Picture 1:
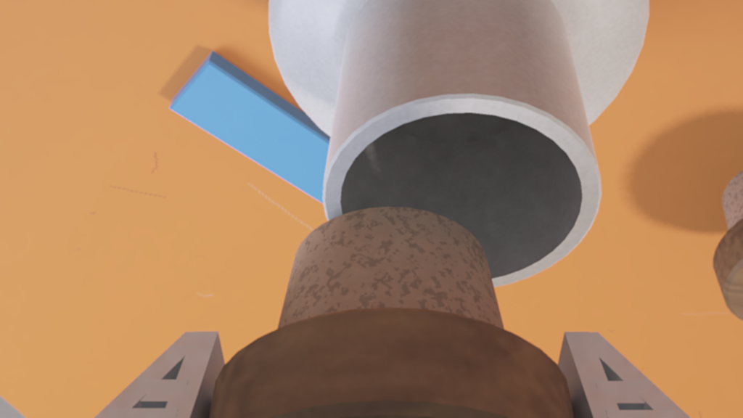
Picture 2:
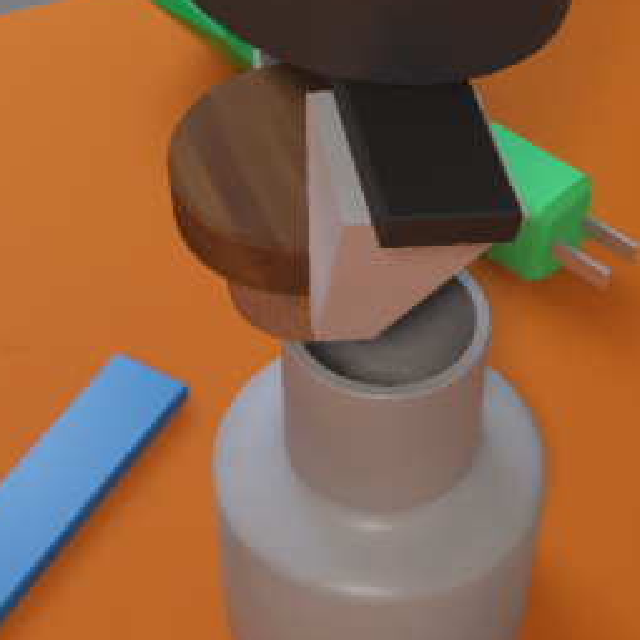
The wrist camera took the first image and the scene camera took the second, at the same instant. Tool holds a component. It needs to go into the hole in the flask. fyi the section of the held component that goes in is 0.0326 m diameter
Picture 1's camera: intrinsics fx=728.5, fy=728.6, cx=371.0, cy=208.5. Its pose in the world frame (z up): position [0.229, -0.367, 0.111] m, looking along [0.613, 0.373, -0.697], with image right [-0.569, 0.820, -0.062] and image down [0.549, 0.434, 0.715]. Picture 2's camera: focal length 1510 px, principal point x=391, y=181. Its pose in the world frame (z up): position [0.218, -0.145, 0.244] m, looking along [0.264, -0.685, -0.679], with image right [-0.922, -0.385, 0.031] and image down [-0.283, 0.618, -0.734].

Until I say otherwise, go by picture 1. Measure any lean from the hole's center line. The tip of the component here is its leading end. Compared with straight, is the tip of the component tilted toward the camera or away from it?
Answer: The tip is tilted 2° toward the camera.

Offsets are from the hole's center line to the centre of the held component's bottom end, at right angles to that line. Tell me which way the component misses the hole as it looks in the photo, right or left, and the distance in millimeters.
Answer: Left, 9.9 millimeters

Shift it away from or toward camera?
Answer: Toward

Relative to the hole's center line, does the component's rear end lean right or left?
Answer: Right
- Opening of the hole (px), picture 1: x=459, y=207
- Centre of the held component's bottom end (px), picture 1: x=390, y=272
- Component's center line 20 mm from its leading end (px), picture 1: x=390, y=392
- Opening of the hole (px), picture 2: x=385, y=314
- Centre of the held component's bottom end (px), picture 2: x=308, y=279
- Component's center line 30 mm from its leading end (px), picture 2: x=303, y=164
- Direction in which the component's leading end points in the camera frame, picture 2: [-0.01, 0.70, 0.72]
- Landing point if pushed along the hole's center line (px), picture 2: x=308, y=287
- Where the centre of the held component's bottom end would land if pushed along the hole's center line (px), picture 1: x=390, y=262

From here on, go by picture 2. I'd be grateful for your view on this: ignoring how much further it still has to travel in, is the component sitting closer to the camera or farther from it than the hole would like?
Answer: farther

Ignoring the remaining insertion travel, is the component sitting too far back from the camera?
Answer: Yes.
